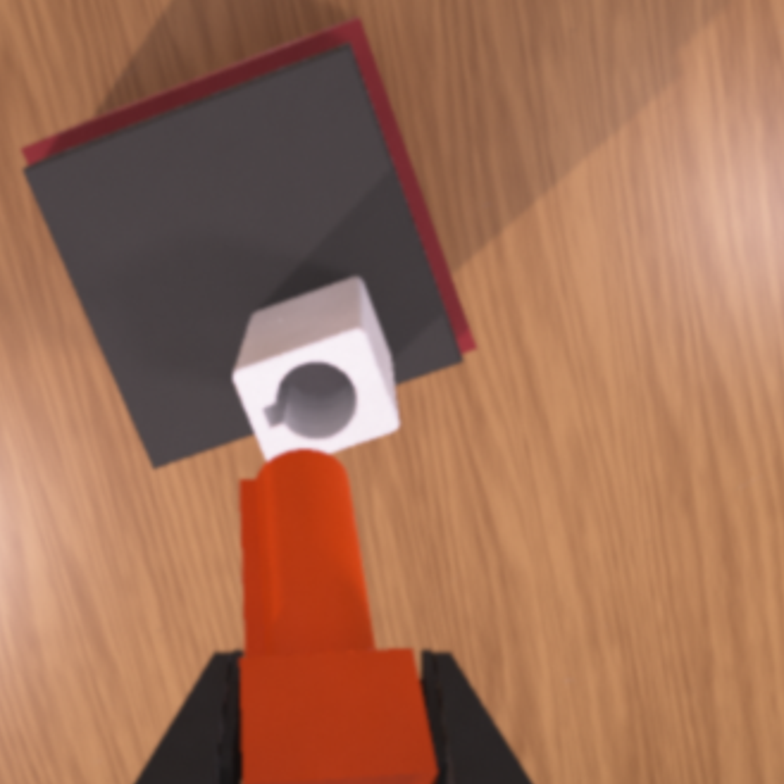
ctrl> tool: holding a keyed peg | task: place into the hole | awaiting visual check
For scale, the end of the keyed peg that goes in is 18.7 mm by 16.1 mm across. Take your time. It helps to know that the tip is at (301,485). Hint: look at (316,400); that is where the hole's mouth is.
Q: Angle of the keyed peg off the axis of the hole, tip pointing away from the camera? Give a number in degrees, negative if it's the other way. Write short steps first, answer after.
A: Tip at (301,485)
50 mm back along its center line: (327,722)
If it were straight, that would be at (287,639)
The difference has a component of 88.0 px away from the camera
At about 6.76 px/mm, that's 88.0 / 6.76 = 13.0 mm
Its tail end leans asin(13.0 / 50) = 15° that way, so its tip points toward the camera
Final answer: -15
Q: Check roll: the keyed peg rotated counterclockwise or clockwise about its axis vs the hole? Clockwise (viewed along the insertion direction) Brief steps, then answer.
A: Across its tip, its midline runs from (246,488) to (356,483)
Matched to the hole, that would run from (250,503) to (353,468)
So it's rolled about 20° clockwise
Final answer: Clockwise
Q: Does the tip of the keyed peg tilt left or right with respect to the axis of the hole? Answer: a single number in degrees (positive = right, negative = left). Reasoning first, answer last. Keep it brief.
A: Tip at (301,485)
50 mm back along its center line: (327,722)
If it were straight, that would be at (287,639)
The difference has a component of 47.6 px right
At about 7.62 px/mm, that's 47.6 / 7.62 = 6.2 mm
Its tail end leans asin(6.2 / 50) = 7° that way, so its tip points left
Final answer: -7
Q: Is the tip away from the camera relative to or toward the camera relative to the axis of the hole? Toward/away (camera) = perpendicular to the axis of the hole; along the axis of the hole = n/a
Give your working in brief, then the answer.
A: Tip at (301,485), hole at (316,400)
Gap along the axis ≈ 34.9 mm
Pushed straight in, it lands at (308,416)
Its miss has a component of 16.2 px away from the camera
Scale that way ≈ 4.75 px/mm
Offset = 16.2 / 4.75 = 3.4 mm
Final answer: Away
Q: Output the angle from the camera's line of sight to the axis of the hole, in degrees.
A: 19°
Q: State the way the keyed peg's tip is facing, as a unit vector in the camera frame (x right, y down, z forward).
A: [-0.09, -0.50, 0.86]
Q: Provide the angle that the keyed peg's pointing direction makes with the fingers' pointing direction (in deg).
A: 9°
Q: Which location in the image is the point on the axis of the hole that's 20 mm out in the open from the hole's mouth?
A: (313,436)
